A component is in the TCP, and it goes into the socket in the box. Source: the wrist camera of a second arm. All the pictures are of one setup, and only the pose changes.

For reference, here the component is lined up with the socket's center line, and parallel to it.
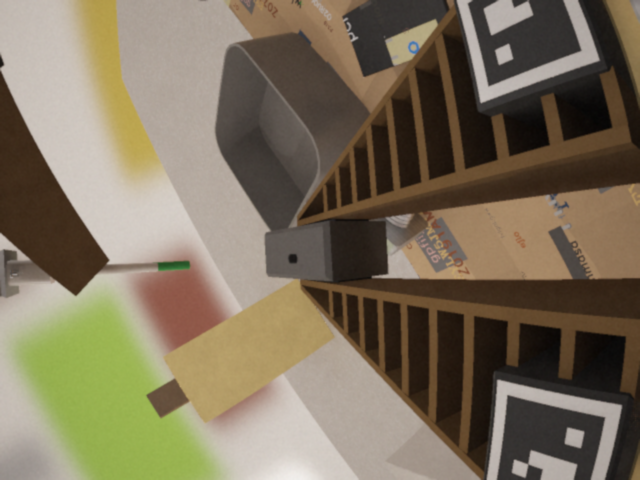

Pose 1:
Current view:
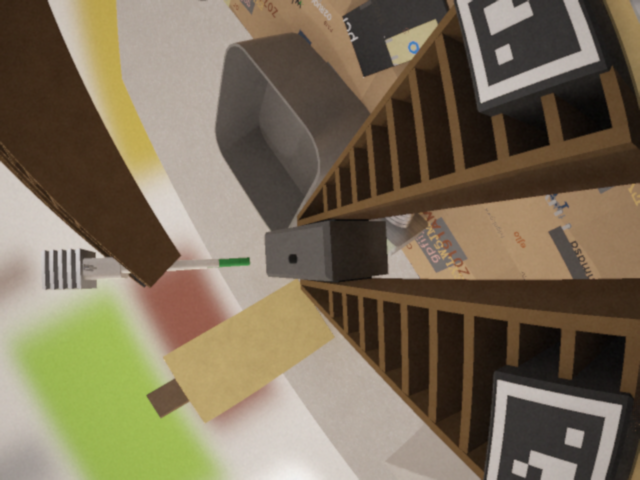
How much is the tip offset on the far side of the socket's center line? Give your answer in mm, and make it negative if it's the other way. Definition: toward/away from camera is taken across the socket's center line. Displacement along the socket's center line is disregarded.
0.2
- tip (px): [249, 261]
